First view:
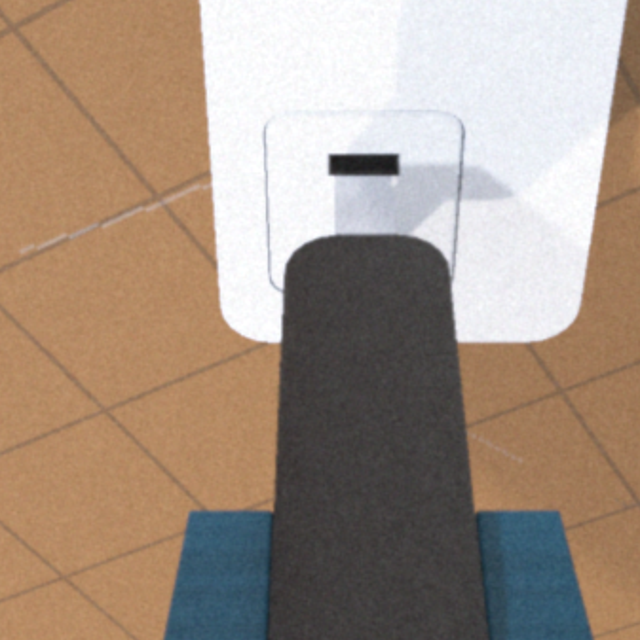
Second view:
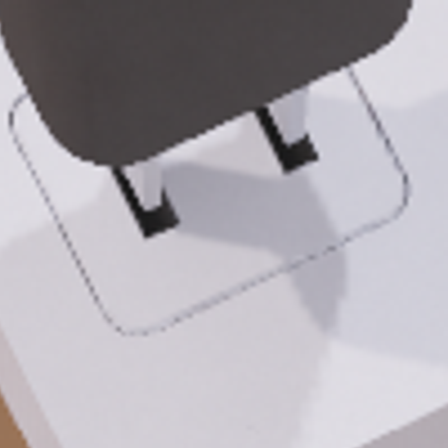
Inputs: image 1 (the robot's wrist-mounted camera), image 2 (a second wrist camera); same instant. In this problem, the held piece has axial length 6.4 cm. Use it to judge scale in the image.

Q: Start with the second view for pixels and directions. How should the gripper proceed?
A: It's lined up and straight, so push it straight in.

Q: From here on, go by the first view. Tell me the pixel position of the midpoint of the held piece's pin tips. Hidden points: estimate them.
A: [362, 222]

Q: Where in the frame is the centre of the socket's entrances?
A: [362, 208]

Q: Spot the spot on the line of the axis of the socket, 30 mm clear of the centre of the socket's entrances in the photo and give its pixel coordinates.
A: [368, 408]

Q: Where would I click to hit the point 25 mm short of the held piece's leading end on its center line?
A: [366, 388]

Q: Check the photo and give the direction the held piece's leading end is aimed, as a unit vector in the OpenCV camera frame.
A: [0.00, -0.60, 0.80]

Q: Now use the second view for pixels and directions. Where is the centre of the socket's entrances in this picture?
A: [210, 155]

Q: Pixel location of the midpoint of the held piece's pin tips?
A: [206, 142]

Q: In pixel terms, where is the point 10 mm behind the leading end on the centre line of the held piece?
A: [206, 69]

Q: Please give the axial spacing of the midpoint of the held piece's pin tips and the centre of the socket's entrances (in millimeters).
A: 2.1

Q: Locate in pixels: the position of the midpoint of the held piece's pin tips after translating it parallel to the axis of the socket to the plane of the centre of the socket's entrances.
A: [206, 155]

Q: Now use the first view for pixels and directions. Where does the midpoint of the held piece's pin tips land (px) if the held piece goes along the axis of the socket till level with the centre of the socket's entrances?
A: [361, 210]

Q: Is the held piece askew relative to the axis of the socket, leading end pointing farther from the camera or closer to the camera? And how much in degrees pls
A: 0.2° closer
